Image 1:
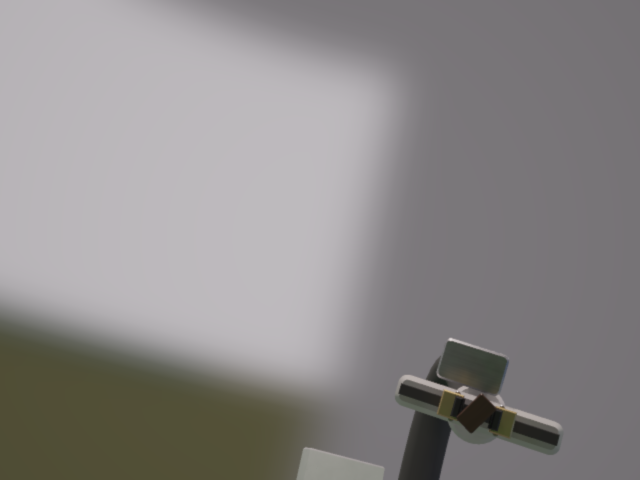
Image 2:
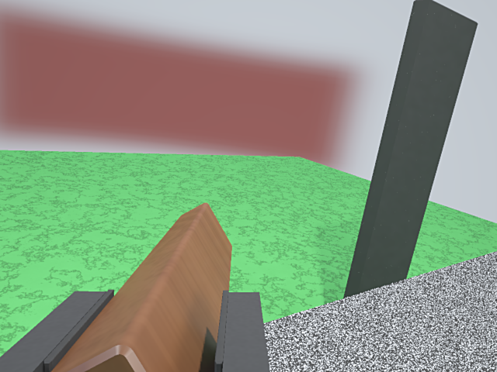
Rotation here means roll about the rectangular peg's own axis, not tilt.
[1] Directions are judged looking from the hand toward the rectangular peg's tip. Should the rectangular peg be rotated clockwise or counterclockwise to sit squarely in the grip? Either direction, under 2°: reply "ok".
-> Clockwise
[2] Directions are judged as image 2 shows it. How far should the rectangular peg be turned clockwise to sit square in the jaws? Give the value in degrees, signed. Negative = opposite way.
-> 29
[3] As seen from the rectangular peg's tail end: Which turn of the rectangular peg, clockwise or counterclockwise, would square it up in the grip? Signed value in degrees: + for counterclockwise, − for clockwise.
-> -29
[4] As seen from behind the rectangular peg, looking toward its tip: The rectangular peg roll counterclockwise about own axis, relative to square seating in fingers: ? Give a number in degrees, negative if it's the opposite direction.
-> 29
